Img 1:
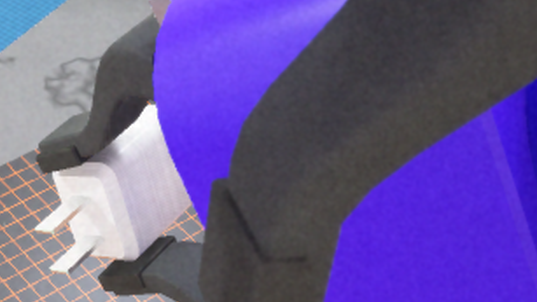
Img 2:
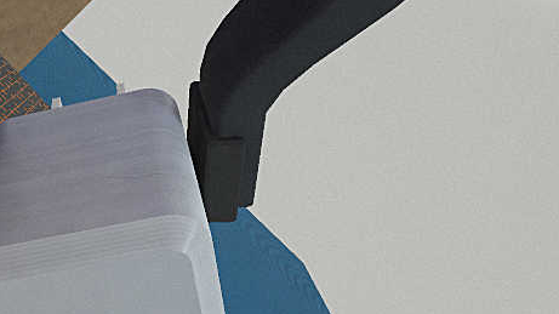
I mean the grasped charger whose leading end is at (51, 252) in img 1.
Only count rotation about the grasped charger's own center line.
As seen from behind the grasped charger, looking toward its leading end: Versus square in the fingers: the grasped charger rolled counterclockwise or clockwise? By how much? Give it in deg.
11° counterclockwise
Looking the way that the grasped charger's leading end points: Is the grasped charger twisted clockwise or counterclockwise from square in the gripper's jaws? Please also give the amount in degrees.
11° counterclockwise
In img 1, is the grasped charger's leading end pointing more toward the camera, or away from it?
Toward
